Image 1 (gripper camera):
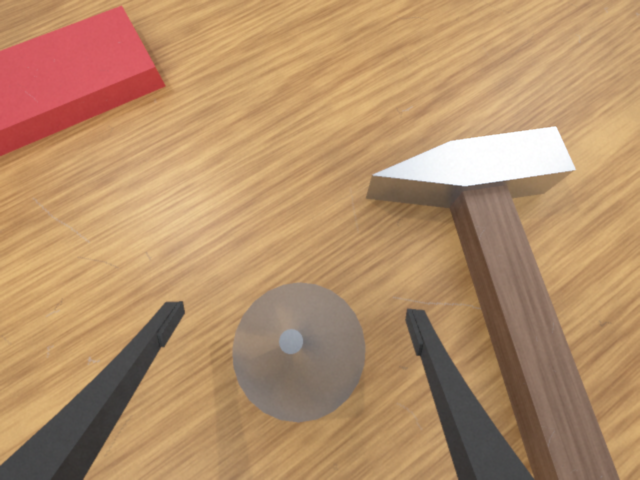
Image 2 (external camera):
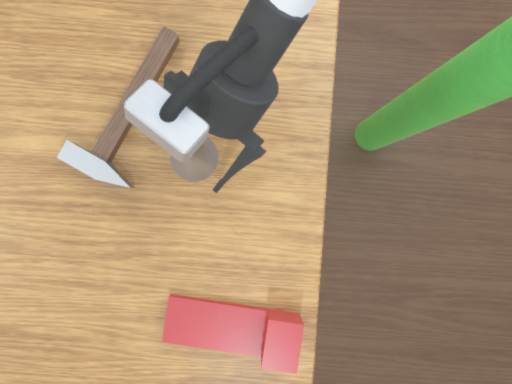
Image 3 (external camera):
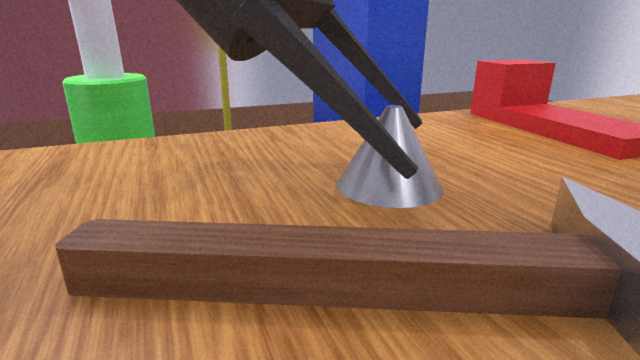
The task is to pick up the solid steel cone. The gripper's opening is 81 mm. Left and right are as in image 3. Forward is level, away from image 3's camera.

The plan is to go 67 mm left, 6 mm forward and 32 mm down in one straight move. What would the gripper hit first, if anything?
The table
